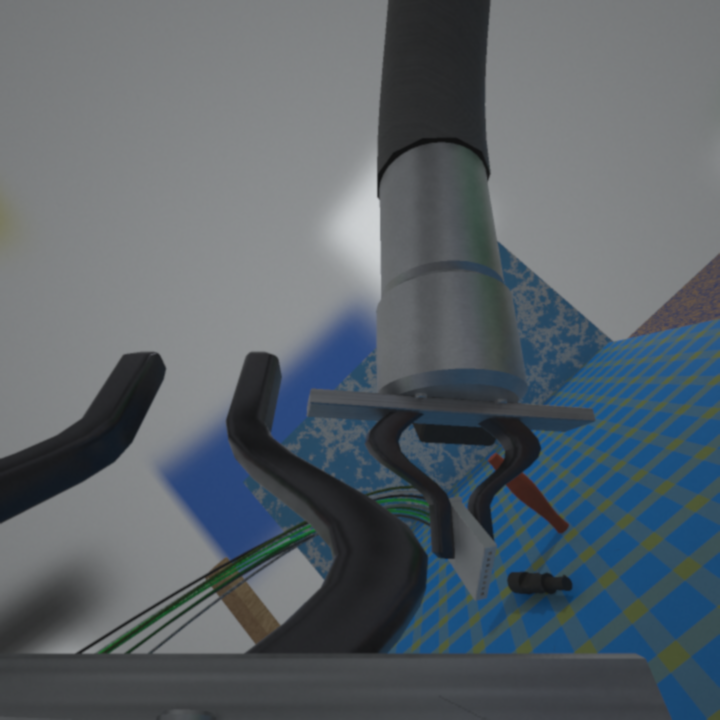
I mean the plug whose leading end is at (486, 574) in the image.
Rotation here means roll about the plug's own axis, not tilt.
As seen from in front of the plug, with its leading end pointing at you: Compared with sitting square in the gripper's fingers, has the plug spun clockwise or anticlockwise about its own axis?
anticlockwise

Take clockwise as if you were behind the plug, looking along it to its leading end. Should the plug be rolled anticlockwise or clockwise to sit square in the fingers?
anticlockwise

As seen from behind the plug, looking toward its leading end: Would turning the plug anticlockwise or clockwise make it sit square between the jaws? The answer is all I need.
anticlockwise
